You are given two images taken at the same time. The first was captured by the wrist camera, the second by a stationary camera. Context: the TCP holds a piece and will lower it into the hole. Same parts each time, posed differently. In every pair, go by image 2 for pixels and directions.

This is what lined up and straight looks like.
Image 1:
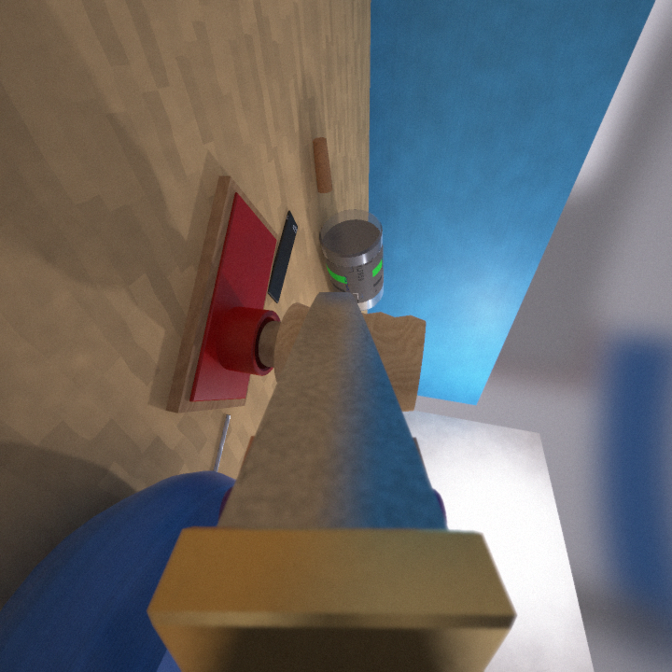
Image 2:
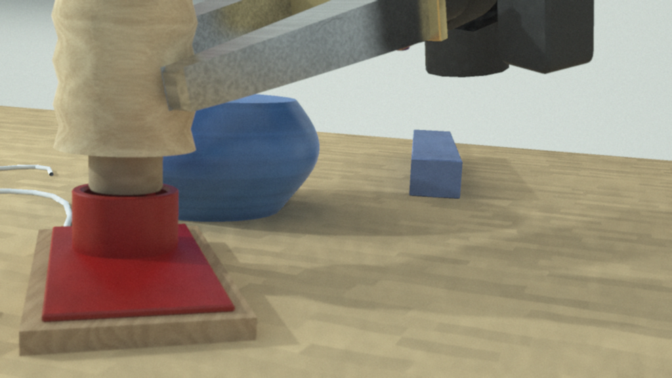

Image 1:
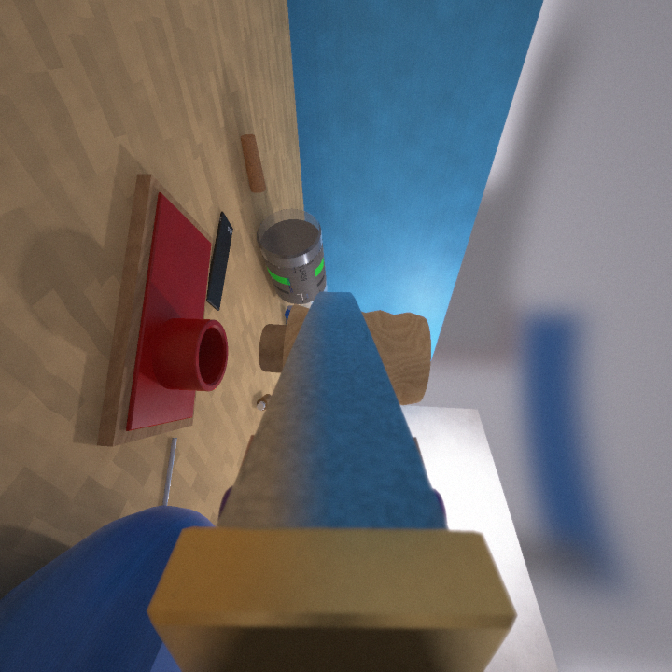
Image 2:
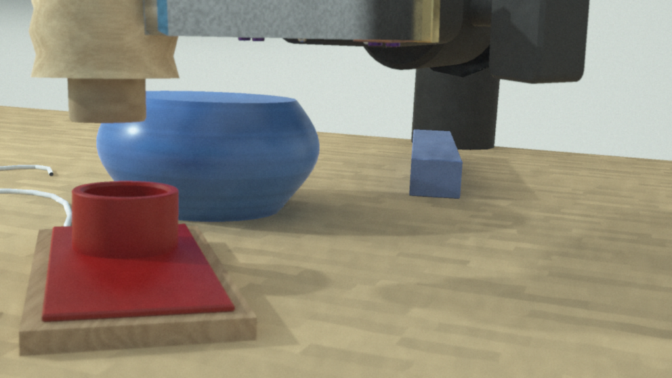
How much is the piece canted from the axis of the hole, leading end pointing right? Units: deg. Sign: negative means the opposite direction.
2

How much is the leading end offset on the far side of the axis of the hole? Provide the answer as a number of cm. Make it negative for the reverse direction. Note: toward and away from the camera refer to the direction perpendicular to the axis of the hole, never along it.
-0.55

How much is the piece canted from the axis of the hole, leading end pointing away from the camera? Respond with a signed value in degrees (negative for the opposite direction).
-2

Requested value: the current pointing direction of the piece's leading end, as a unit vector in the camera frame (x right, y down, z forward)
[-0.01, 0.99, 0.15]

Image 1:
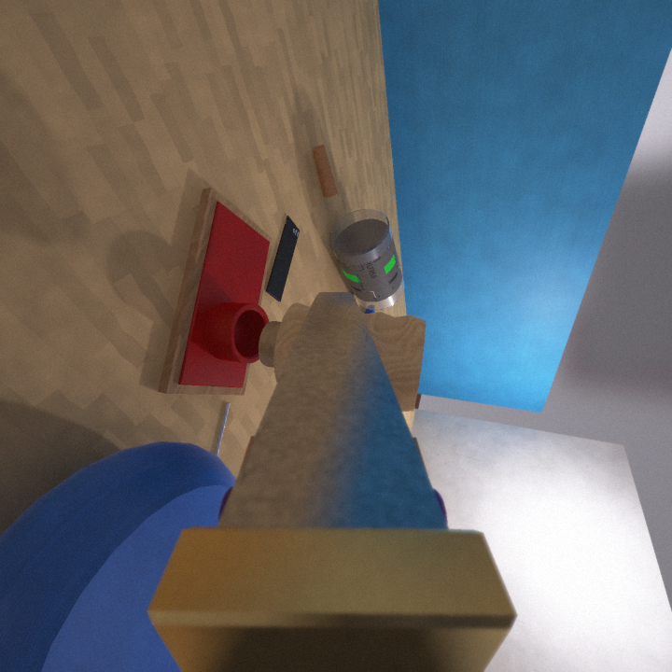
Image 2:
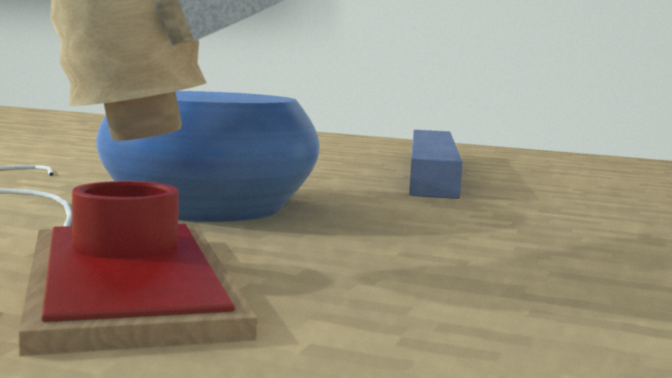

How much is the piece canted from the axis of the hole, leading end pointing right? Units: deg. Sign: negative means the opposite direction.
11

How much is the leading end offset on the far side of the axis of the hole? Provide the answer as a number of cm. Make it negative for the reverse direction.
0.55

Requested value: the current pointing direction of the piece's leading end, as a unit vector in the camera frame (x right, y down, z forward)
[0.15, 0.97, 0.21]

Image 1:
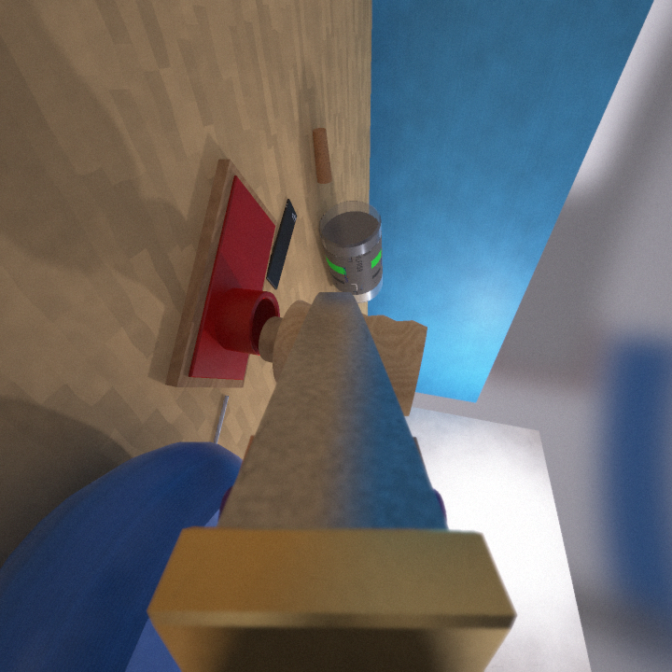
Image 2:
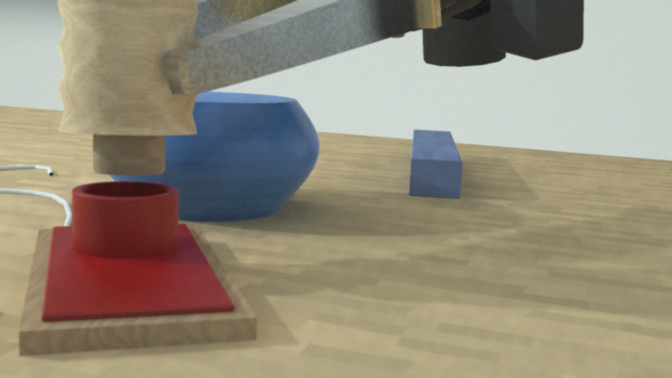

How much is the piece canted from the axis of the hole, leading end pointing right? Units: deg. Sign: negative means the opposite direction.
0

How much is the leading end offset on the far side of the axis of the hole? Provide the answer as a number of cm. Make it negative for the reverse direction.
0.74

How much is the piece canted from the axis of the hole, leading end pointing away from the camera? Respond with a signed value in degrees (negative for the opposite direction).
-4

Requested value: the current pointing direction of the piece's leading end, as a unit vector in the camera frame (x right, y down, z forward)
[-0.03, 0.99, 0.11]

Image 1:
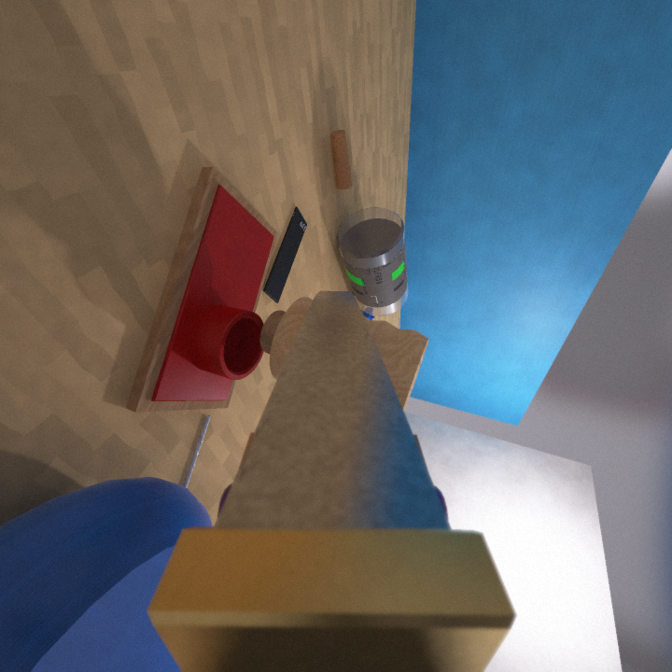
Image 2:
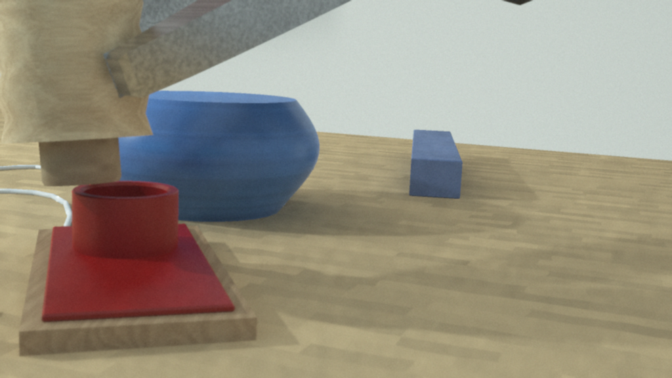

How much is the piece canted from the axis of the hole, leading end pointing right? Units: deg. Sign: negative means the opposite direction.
4

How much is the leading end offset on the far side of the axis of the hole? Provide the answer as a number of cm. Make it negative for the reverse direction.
-1.12

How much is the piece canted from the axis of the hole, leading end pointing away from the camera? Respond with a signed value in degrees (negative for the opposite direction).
-6

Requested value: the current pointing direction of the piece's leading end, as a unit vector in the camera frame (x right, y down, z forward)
[0.05, 0.99, 0.09]
